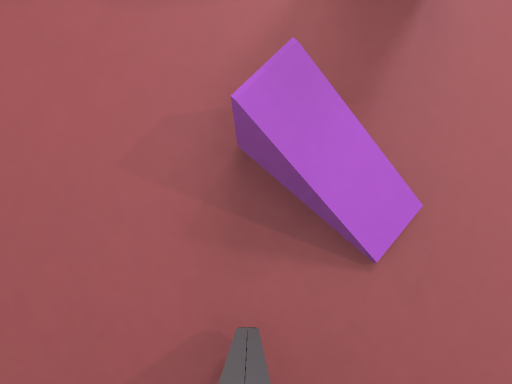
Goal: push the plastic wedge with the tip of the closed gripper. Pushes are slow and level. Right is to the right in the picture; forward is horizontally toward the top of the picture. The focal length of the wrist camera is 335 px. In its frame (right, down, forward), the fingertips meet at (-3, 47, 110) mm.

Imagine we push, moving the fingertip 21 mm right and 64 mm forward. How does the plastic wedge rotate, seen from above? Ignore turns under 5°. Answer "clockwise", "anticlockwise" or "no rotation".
no rotation
